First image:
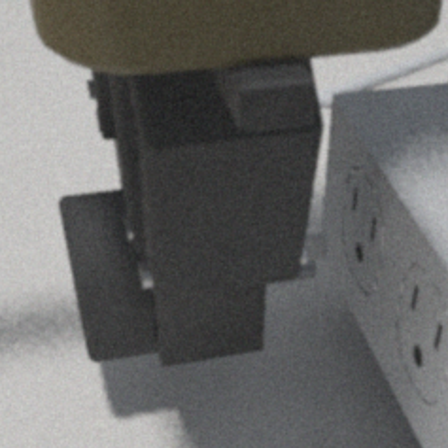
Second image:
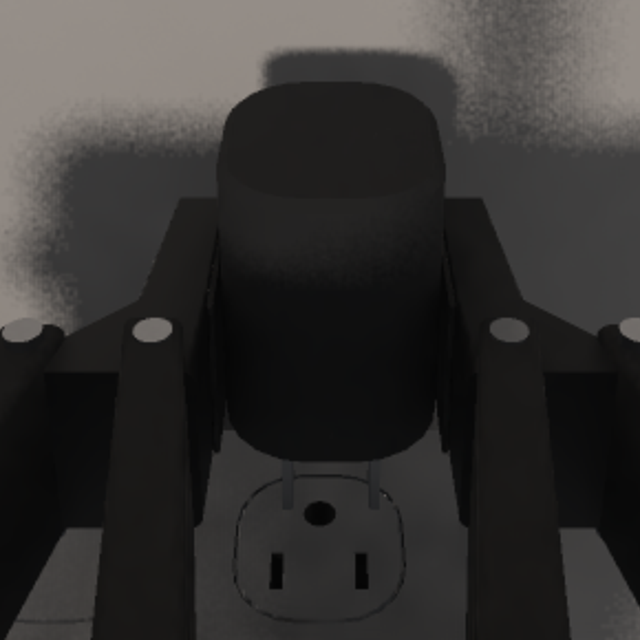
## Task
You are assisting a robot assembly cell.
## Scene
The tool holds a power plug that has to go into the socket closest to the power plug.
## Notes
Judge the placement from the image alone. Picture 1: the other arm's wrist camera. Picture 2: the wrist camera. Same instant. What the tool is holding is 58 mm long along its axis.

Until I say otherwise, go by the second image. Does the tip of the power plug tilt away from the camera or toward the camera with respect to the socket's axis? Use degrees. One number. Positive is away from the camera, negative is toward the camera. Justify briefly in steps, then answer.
If it were straight, the power plug would be seen about 46° from end-on
It's seen about 46° from end-on
Its rear end leans 46 - 46 = 0°
Final answer: 0

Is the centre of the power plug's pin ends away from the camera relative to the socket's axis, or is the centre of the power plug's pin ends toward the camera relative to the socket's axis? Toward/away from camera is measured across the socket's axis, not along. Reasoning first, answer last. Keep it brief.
The second image: tip at [331, 469], socket at [319, 543]
The first image: tip at [315, 247], socket at [361, 232]
Let g be the gap along the axis, d the offset away from the second image's camera, and s the offset to the right in the second image
s ≈ 1.8 mm
In the second image it looks 10.2 mm out along the axis: 0.68 g + 0.73 d - 0.01 s = 10.2
In the first image it looks 11.4 mm out along the axis: 0.94 g + 0.2 d + 0.27 s = 11.4
Solving: g = 10.8 mm, d = 4.0 mm
Final answer: Away

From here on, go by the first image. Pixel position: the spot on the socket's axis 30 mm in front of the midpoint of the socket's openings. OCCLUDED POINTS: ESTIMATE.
[240, 249]

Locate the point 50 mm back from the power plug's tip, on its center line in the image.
[108, 277]

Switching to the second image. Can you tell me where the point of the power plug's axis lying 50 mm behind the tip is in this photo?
[331, 185]

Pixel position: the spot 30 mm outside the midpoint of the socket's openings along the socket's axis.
[318, 386]

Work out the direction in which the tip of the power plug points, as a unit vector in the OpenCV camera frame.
[0.00, 0.92, 0.38]

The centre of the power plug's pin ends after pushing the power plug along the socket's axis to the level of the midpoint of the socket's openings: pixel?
[331, 523]

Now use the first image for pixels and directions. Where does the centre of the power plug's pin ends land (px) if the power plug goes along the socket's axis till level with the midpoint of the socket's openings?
[357, 241]
